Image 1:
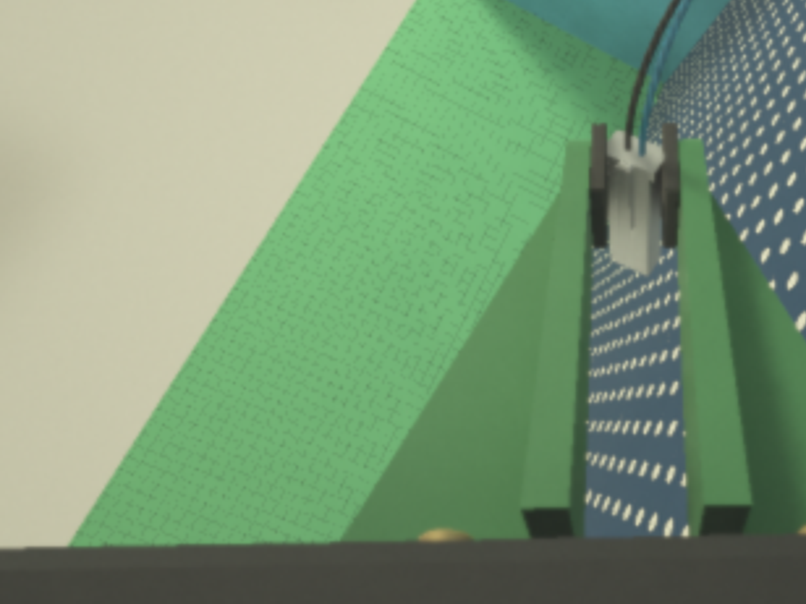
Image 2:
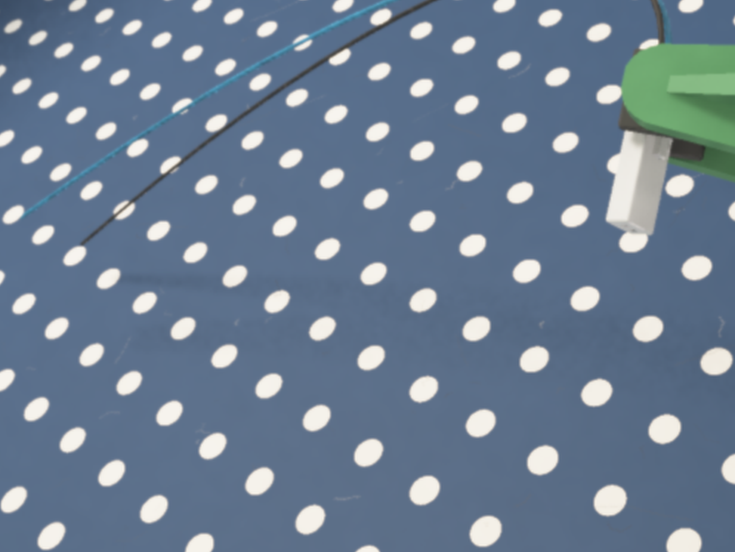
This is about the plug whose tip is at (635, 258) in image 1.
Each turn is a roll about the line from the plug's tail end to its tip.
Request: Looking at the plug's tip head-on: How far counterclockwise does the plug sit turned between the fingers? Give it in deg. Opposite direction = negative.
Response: 29
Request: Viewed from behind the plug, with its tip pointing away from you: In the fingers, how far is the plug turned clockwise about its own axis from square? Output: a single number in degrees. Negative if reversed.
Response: 29
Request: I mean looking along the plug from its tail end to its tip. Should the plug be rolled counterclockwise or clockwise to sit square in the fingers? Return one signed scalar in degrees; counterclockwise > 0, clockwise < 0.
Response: 29
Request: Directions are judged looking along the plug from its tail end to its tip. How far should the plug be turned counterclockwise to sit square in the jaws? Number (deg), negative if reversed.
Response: 29
